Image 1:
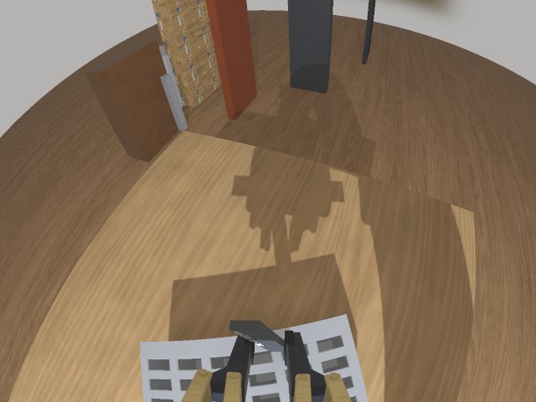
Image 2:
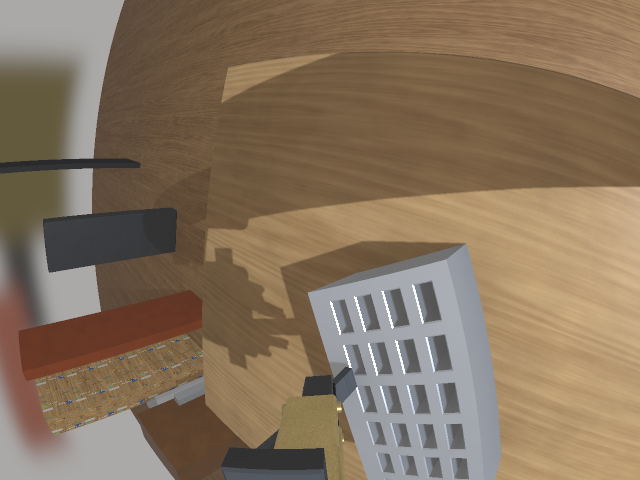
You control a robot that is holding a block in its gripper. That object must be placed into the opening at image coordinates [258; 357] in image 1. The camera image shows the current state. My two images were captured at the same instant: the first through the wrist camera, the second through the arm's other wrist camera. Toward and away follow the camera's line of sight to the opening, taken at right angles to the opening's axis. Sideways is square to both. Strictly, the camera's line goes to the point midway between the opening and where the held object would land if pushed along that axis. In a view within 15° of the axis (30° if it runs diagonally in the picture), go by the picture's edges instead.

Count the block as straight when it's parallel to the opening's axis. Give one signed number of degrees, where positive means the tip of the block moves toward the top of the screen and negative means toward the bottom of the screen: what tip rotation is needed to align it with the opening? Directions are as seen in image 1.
6

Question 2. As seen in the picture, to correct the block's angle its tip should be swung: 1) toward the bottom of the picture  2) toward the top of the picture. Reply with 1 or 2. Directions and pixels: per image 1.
2

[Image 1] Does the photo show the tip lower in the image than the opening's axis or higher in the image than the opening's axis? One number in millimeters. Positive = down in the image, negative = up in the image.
-7

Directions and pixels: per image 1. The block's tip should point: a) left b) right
a

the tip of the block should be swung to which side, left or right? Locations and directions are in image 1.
left

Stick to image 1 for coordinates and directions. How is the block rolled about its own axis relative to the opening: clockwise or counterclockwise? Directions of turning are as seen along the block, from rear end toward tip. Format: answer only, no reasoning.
clockwise

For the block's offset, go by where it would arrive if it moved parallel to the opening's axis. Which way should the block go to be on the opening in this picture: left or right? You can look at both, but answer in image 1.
left

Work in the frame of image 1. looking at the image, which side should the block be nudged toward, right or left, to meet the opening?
left
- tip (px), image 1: (281, 348)
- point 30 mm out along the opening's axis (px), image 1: (253, 357)
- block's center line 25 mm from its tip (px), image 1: (272, 343)
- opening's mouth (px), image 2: (366, 399)
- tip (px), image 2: (351, 376)
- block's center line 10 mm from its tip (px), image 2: (341, 387)
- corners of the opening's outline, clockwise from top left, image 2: (356, 386), (369, 386), (376, 412), (364, 412)
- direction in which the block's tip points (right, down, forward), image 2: [0.63, -0.33, 0.70]
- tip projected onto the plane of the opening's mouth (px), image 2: (353, 375)
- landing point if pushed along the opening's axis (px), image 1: (281, 348)
